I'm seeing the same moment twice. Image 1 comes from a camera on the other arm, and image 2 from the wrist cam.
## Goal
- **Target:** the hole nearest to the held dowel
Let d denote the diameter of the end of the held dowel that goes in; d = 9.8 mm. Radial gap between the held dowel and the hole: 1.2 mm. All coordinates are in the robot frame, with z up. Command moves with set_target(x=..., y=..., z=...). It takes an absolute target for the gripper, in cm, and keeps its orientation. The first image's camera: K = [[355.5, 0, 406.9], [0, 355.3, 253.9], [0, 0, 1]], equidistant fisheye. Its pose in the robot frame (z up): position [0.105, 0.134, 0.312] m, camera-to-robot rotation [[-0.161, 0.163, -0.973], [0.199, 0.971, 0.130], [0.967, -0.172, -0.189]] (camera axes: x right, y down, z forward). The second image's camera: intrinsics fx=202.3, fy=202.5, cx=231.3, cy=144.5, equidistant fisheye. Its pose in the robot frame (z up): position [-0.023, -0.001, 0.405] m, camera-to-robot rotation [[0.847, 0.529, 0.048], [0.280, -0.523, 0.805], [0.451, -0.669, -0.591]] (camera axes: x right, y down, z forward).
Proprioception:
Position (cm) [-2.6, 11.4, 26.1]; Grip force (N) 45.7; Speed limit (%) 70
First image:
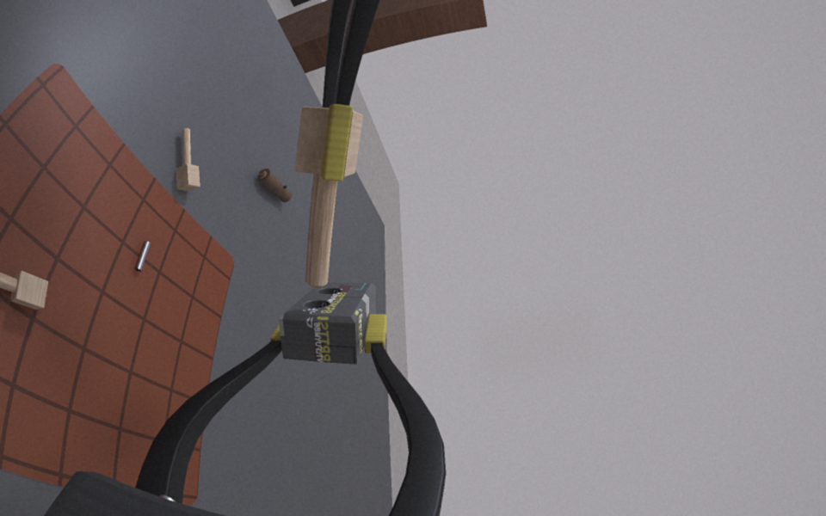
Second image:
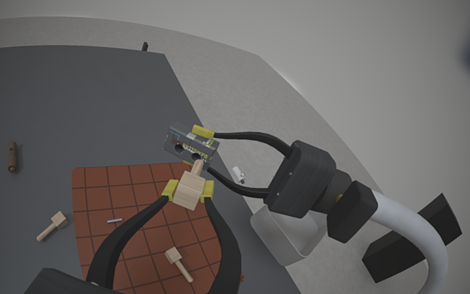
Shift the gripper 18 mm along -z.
set_target(x=-2.6, y=11.4, z=24.3)
